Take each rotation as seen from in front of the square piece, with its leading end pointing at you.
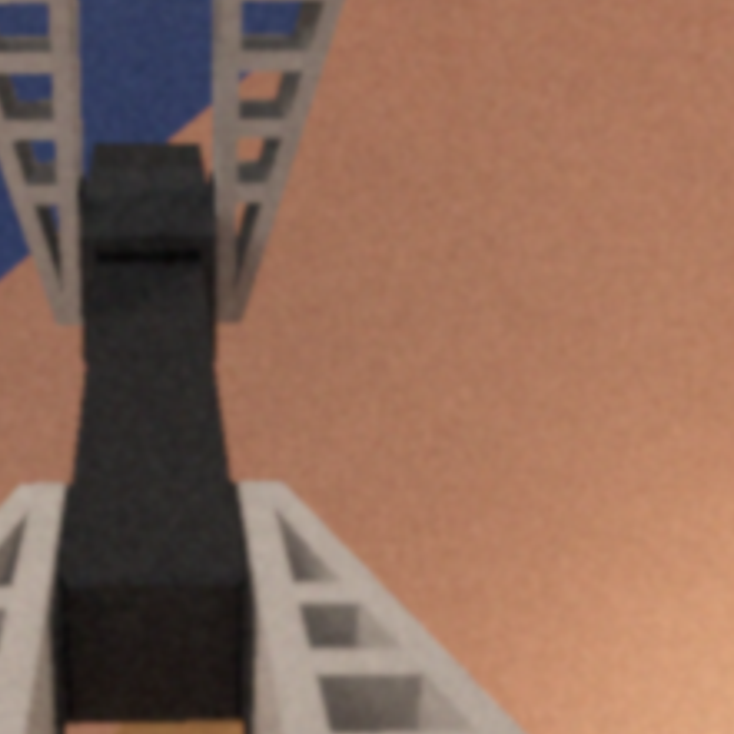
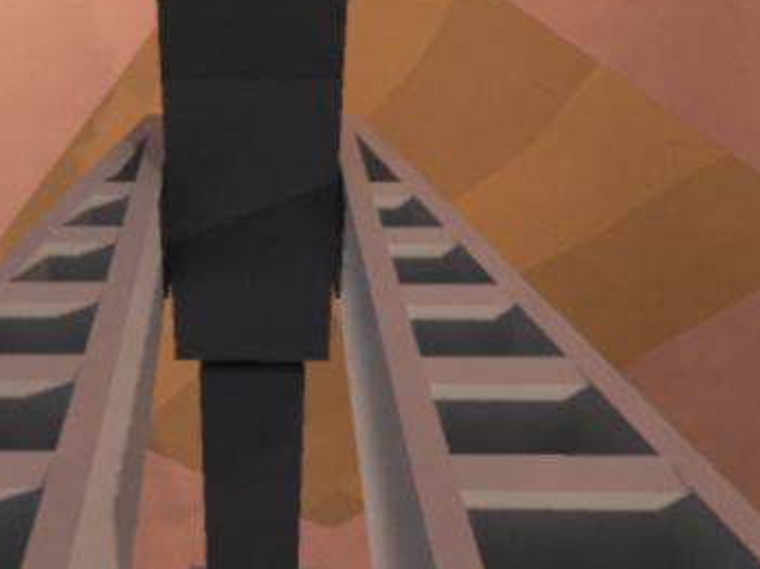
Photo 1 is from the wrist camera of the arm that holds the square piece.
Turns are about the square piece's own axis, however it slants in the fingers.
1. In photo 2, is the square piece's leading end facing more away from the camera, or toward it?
Toward
